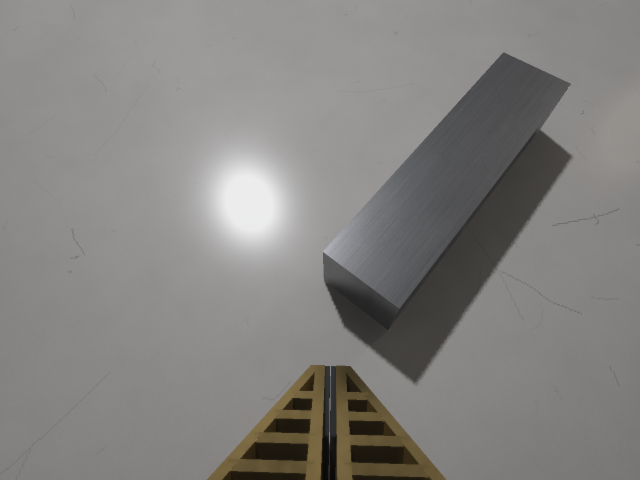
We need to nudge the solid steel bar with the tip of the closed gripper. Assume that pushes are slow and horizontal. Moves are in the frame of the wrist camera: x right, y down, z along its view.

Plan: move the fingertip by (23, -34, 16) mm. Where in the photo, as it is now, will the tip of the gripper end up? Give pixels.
(397, 270)

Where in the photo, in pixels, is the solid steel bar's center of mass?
(450, 180)

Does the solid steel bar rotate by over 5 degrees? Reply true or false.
false

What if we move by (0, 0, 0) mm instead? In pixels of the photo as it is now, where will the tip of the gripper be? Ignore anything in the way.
(330, 391)

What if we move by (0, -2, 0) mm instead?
(329, 381)

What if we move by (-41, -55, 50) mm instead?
(228, 212)

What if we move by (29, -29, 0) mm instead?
(430, 291)

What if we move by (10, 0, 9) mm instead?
(359, 378)
